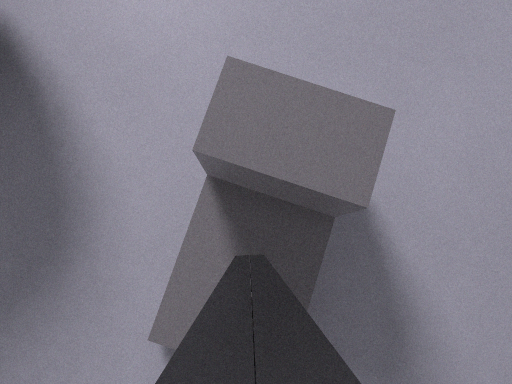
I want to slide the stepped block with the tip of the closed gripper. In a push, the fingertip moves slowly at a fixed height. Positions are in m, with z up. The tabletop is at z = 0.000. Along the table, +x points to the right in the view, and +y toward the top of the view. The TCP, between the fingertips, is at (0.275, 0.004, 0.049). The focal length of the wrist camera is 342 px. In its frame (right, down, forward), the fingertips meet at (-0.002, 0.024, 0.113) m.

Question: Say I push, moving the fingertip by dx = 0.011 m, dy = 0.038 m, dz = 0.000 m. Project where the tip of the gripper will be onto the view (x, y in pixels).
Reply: (281, 152)

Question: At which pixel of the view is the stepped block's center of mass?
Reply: (270, 198)

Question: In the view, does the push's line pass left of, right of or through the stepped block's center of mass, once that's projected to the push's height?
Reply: Through it

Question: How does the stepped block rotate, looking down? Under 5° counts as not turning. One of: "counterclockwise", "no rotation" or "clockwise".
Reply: no rotation

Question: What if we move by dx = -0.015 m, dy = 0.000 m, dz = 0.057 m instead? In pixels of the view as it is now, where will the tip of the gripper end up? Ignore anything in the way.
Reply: (160, 284)

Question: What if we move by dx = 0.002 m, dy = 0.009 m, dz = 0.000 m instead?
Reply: (256, 234)

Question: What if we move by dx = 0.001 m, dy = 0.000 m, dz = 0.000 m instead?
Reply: (252, 263)

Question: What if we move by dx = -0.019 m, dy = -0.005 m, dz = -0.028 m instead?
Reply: (202, 270)

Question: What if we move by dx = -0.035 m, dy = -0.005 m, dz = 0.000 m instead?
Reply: (141, 279)

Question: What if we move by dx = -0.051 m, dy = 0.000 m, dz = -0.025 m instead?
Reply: (121, 259)

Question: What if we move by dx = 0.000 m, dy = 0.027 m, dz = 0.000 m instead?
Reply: (250, 183)
